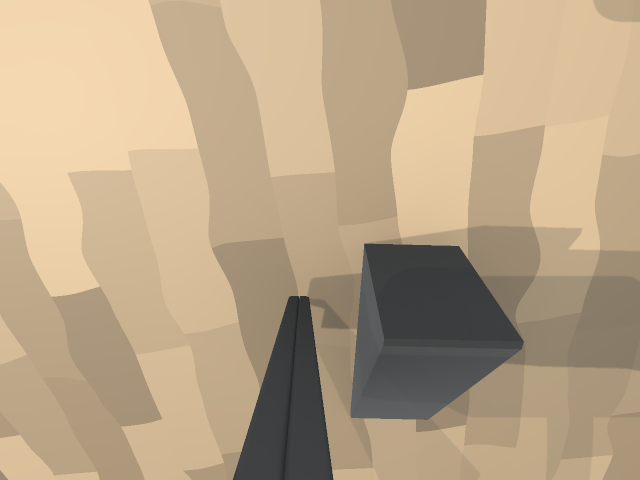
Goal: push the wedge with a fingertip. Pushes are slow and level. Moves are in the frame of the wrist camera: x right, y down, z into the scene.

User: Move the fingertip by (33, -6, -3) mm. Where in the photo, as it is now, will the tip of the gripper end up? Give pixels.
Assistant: (406, 286)

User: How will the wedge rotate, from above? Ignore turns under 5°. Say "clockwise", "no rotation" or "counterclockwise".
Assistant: clockwise

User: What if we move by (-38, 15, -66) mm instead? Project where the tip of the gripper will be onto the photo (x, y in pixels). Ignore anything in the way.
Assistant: (16, 477)

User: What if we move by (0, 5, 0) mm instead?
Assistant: (299, 322)

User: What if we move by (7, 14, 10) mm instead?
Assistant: (320, 341)
